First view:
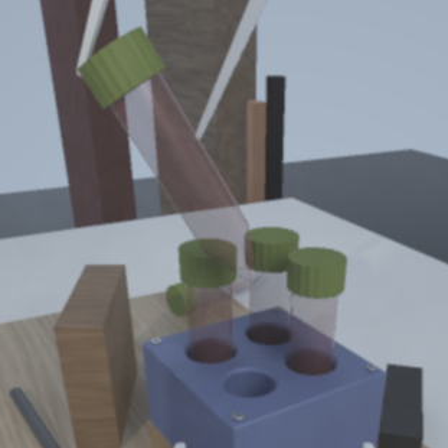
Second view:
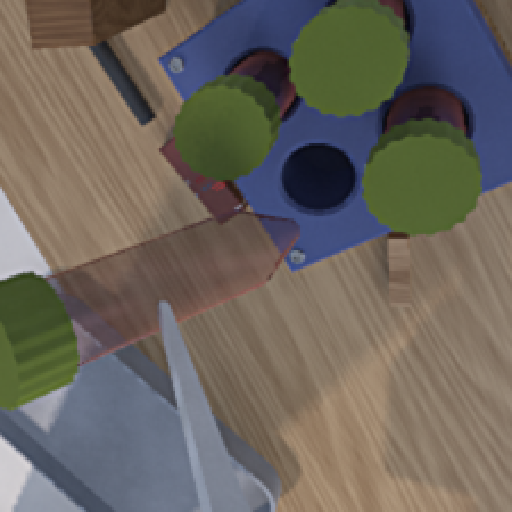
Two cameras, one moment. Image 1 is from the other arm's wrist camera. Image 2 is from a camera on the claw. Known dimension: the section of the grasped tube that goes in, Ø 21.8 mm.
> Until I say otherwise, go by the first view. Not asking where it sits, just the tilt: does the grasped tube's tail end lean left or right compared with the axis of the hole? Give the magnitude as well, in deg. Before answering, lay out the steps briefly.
Tip at x=250, y=276
50 mm back along its center line: x=185, y=171
If it were straight, that would be at x=250, y=153
The difference has a component of 66.0 px left
At about 2.58 px/mm, that's 66.0 / 2.58 = 25.6 mm
Its tail end leans asin(25.6 / 50) = 31° that way, so its tip points right
=> 31° left

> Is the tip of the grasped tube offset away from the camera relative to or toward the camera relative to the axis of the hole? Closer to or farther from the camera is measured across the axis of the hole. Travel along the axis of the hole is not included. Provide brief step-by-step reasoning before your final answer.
The first view: tip at x=250, y=276, hole at x=249, y=381
The second view: tip at x=293, y=229, hole at x=317, y=178
Let g be the gap along the axis, d the offset away from the first view's camera, and s the offset to the right in the first view
s ≈ 0.2 mm
In the first view it looks 45.2 mm out along the axis: 0.85 g + 0.52 d = 45.2
In the second view it looks 15.4 mm out along the axis: 0.36 g - 0.89 d - 0.27 s = 15.4
Solving: g = 51.1 mm, d = 3.3 mm
=> Away
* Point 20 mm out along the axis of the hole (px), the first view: x=249, y=344
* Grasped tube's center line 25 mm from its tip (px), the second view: x=229, y=254
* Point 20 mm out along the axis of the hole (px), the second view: x=308, y=199
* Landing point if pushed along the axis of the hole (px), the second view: x=318, y=169
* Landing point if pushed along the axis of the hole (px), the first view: x=250, y=378
